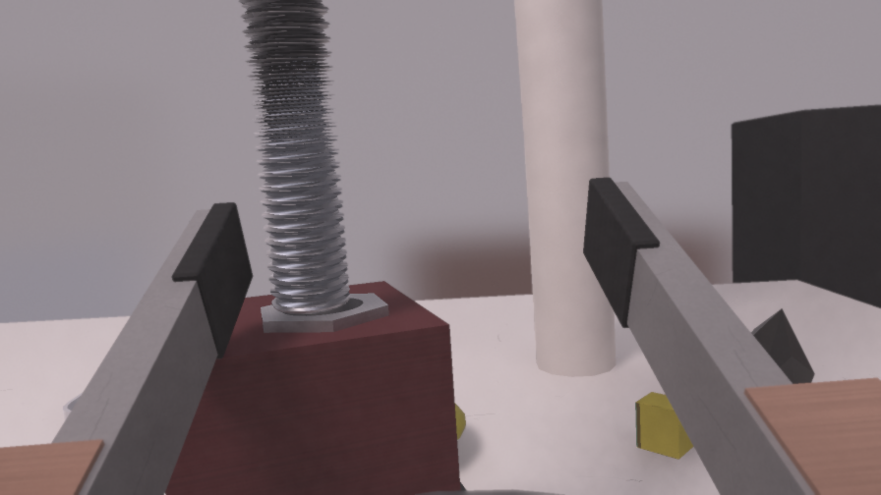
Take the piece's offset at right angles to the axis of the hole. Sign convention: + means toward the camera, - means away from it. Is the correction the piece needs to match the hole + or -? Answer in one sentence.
The correction is -.
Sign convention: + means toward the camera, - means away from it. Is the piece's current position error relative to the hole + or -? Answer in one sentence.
The error is +.
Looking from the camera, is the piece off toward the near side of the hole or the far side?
Near side
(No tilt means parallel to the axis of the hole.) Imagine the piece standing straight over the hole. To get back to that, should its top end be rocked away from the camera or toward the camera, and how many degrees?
Away from the camera, 7 degrees.
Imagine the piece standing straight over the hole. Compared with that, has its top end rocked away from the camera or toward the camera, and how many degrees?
Toward the camera, 7 degrees.
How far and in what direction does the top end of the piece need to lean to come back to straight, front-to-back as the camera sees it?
7° away from the camera
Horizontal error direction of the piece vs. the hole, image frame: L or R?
L
